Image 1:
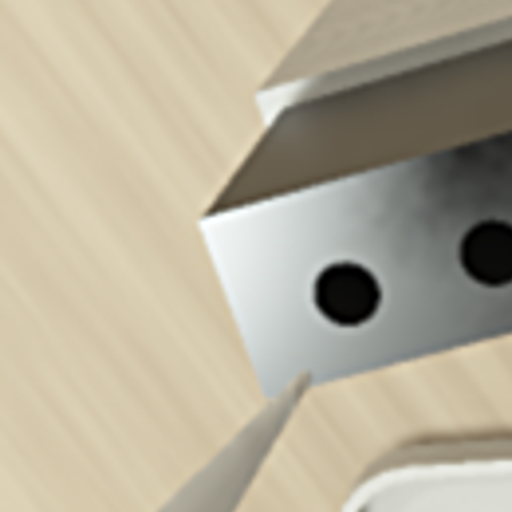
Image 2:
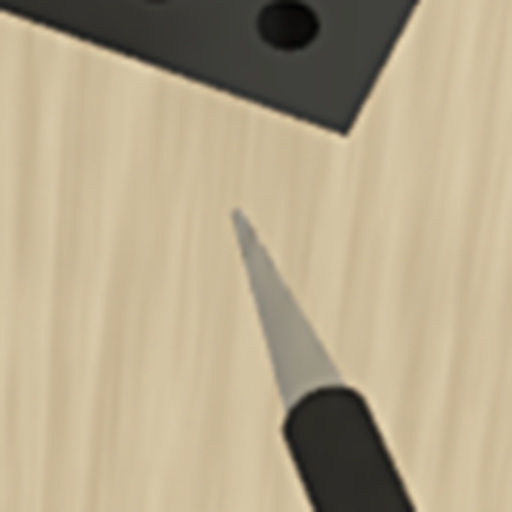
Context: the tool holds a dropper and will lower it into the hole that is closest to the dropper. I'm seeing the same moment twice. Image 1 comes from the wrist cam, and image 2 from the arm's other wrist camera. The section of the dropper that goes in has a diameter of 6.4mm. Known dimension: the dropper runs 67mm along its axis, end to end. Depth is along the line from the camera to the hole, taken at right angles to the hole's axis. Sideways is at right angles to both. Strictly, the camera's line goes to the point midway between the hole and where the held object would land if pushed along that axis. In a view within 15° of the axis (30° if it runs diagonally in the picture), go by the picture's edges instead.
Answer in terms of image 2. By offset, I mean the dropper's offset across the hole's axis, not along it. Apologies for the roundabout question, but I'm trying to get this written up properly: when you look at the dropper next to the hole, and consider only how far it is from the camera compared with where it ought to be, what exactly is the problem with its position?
It's too far from the camera
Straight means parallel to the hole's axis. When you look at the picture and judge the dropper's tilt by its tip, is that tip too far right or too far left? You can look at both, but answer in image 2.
The tip is too far left.
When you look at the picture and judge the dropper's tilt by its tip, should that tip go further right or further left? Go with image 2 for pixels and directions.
The tip should go further right.
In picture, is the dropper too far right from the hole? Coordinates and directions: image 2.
No
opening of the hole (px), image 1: (346, 294)
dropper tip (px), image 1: (306, 376)
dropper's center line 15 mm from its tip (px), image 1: (230, 473)
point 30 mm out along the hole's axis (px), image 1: (297, 403)
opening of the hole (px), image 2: (288, 24)
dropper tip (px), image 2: (236, 213)
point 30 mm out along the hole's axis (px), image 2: (265, 193)
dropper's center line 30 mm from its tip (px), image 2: (325, 420)
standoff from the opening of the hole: 31.2 mm
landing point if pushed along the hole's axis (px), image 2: (263, 36)
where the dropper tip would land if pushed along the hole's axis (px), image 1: (356, 265)
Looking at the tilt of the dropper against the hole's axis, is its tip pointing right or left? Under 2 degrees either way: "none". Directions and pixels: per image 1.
right
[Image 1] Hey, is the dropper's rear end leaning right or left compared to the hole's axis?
left
